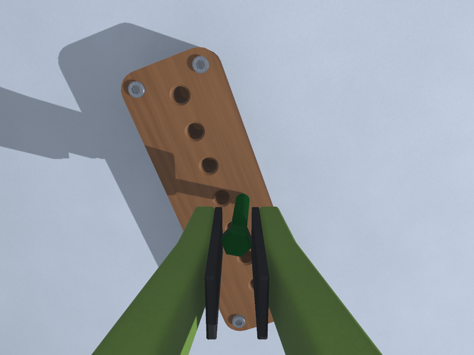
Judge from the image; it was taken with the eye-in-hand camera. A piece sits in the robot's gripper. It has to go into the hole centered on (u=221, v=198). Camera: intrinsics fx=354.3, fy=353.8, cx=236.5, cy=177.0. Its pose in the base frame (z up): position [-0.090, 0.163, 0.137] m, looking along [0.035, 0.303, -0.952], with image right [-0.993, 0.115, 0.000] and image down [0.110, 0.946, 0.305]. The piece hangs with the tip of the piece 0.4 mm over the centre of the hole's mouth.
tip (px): (242, 199)
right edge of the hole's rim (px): (229, 198)
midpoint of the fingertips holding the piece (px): (237, 230)
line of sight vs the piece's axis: 26°
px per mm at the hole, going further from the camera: 2.6
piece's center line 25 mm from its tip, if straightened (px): (244, 231)
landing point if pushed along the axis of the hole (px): (242, 199)

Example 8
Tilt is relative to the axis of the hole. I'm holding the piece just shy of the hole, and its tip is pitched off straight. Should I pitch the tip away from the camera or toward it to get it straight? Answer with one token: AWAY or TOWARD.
AWAY

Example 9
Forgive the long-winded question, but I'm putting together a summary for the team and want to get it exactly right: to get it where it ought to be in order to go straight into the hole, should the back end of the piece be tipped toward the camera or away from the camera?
Toward

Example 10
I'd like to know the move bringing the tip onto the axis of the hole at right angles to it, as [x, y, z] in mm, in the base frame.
[7.3, -1.2, 0.0]

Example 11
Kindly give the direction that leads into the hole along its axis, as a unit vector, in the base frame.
[0.00, 0.00, -1.00]

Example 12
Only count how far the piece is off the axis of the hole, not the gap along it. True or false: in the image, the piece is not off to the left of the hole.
True

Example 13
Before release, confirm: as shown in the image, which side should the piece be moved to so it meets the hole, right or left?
Left

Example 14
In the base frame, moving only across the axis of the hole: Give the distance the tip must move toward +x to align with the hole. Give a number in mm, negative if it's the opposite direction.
7.3

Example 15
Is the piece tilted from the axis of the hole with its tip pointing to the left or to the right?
right

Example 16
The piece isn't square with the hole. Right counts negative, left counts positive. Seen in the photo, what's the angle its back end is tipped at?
4°

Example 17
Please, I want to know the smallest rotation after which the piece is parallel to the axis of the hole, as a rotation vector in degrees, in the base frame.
[4, -5, 0]
